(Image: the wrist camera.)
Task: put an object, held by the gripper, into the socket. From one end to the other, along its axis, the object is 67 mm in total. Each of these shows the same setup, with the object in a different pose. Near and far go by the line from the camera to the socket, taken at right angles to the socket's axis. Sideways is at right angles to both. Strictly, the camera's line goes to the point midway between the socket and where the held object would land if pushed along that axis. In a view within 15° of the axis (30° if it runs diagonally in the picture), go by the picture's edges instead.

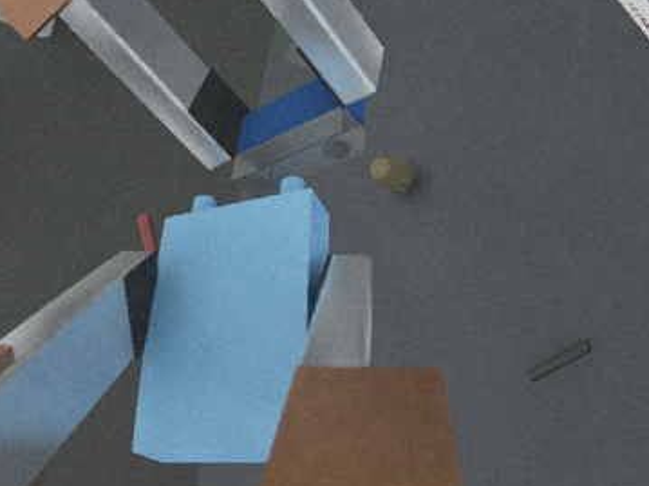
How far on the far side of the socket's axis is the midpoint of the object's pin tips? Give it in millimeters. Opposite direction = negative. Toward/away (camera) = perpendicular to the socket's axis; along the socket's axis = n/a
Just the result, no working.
9
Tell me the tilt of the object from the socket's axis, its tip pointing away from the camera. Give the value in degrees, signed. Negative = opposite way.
-1
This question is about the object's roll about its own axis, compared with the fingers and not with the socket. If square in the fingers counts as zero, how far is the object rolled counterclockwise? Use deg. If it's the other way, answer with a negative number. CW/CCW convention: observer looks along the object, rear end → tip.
16
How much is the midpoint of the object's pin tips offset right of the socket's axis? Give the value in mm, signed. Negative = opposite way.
-11
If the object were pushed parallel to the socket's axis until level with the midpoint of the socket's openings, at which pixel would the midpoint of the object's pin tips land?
(249, 182)
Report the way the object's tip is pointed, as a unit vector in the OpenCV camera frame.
[-0.01, -0.86, 0.51]
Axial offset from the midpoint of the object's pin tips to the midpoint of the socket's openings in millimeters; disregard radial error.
3 mm

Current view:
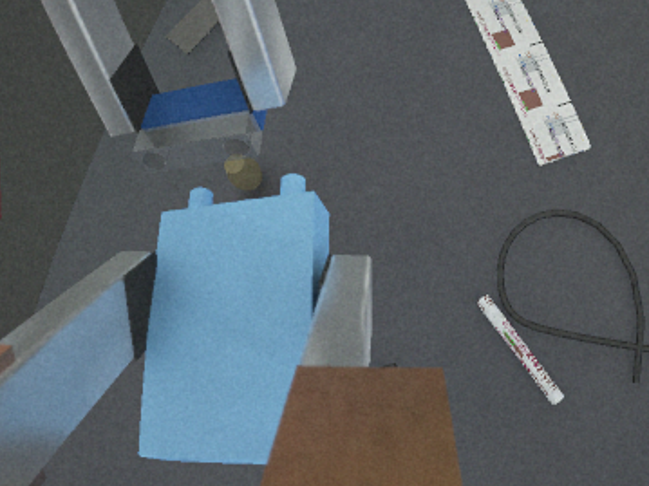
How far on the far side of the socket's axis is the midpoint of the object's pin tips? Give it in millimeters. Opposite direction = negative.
-8
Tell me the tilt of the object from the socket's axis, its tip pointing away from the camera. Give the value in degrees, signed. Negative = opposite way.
-8
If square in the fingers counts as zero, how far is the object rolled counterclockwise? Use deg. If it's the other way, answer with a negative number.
12
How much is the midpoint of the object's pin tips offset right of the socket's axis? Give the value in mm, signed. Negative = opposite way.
15
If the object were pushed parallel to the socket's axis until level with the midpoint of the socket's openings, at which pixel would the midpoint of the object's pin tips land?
(253, 147)
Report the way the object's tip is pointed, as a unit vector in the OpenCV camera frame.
[-0.01, -0.92, 0.40]
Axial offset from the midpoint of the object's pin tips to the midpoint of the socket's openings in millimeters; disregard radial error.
12 mm

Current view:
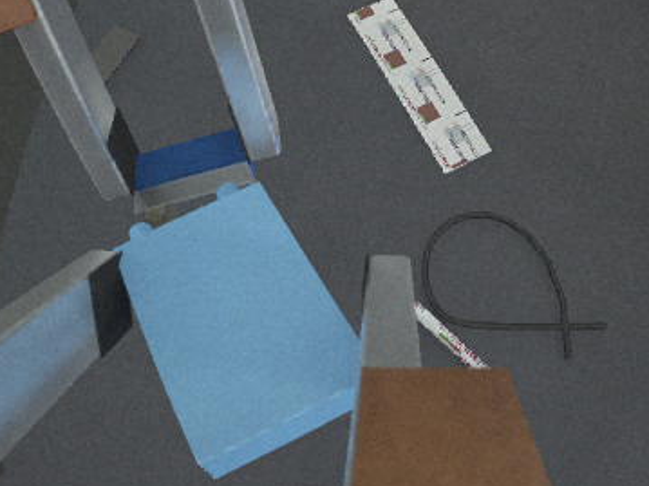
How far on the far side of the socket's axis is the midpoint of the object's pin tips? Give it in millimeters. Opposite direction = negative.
-9
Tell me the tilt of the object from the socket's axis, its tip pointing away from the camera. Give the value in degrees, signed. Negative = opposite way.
7
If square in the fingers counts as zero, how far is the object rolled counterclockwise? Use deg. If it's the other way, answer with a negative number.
1
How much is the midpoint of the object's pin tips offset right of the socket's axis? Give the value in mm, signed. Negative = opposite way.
-4
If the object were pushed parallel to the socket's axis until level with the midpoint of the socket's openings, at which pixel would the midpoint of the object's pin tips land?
(182, 187)
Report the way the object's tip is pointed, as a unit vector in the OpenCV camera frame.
[-0.49, -0.68, 0.54]
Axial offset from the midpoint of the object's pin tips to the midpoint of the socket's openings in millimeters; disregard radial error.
7 mm

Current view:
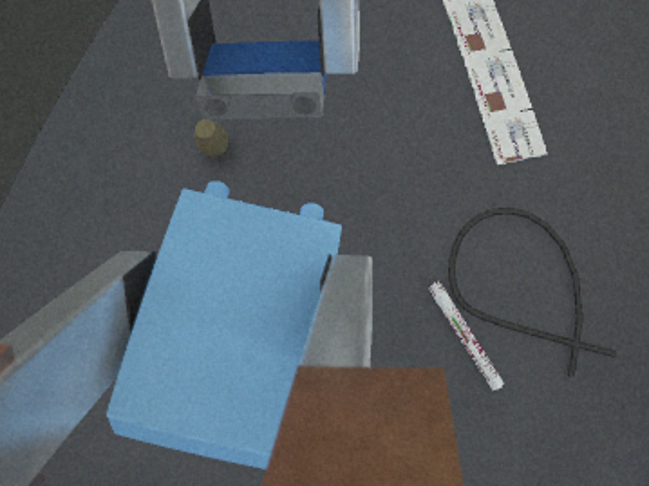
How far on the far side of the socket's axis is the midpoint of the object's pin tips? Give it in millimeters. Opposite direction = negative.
5
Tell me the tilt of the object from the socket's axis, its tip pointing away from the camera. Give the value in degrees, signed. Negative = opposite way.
4
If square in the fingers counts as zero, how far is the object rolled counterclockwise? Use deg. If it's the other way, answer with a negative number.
-15
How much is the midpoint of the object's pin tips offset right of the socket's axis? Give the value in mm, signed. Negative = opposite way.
6
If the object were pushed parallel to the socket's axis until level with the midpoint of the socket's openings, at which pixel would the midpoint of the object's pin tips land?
(277, 122)
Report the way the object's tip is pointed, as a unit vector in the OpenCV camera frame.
[0.10, -0.79, 0.61]
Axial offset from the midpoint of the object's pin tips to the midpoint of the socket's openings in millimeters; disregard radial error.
27 mm

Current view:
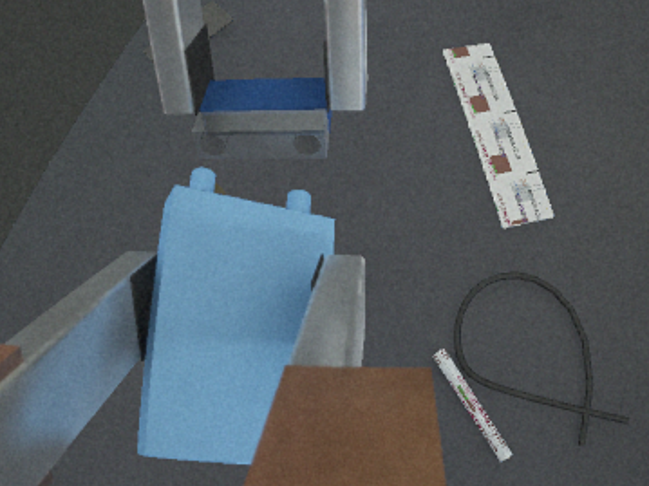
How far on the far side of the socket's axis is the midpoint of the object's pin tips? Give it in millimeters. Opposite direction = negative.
2
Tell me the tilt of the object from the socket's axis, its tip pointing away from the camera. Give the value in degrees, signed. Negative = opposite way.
-18
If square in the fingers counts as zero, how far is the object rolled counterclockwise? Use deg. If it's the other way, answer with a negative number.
-30
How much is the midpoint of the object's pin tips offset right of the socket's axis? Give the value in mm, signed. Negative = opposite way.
1
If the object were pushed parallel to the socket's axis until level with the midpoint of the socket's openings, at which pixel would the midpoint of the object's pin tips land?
(259, 150)
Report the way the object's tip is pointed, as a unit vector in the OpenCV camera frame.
[0.02, -0.94, 0.35]
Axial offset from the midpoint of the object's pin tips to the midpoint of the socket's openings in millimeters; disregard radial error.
12 mm

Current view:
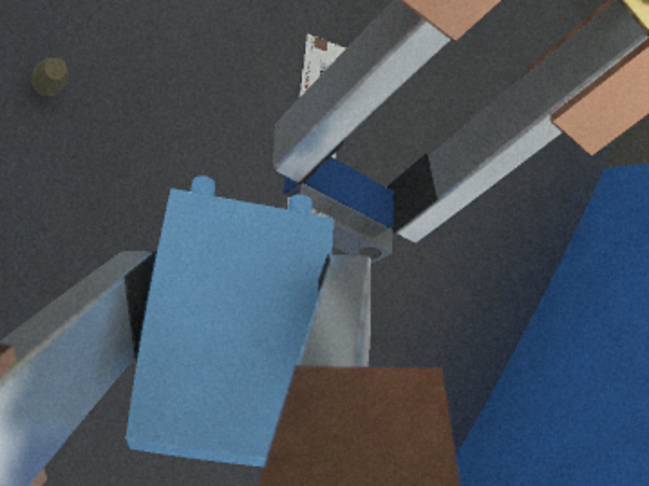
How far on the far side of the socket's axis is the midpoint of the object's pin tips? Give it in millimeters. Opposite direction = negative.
-22
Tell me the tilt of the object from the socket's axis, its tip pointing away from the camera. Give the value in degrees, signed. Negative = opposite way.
-2
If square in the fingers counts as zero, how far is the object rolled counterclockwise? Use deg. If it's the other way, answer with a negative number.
-20
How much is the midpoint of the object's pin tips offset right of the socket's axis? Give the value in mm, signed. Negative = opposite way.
-24
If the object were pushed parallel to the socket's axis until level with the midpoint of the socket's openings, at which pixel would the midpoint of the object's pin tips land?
(254, 181)
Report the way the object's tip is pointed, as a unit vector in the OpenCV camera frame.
[0.02, -0.87, 0.50]
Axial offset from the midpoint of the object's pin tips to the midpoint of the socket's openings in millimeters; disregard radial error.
3 mm

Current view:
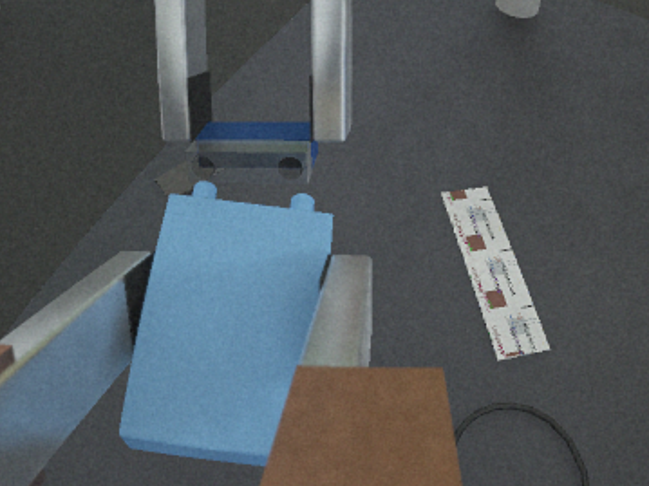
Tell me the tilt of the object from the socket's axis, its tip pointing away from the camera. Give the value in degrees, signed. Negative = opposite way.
-22
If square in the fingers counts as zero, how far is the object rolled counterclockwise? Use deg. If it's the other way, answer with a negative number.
-12
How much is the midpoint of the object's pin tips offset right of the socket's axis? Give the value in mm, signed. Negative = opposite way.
5
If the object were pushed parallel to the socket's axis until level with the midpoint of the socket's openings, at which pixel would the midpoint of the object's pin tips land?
(265, 168)
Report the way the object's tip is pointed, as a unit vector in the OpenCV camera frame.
[0.03, -0.84, 0.54]
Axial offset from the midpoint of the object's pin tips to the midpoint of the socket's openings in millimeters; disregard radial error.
14 mm

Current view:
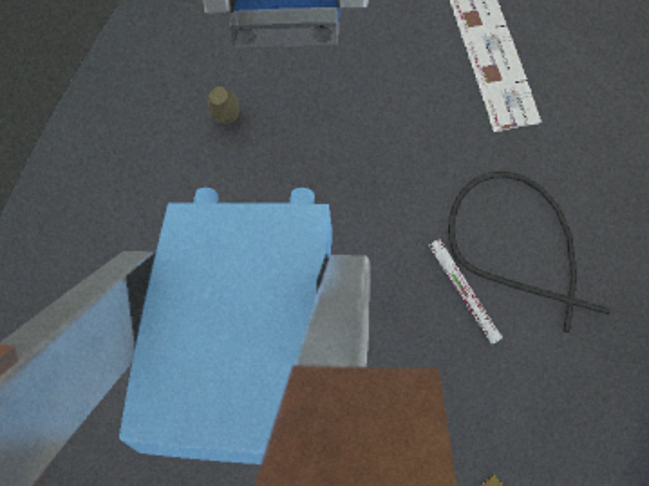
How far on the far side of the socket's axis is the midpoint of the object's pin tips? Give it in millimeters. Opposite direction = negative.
0
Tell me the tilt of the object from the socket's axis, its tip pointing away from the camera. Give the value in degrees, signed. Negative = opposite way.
0
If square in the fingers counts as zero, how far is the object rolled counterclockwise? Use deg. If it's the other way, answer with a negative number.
0
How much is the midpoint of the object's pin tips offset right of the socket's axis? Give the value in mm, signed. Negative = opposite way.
0
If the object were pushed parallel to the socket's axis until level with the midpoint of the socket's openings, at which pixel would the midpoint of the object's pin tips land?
(283, 35)
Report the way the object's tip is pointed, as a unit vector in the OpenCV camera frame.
[0.03, -0.84, 0.54]
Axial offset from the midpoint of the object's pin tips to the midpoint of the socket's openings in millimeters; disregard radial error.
64 mm
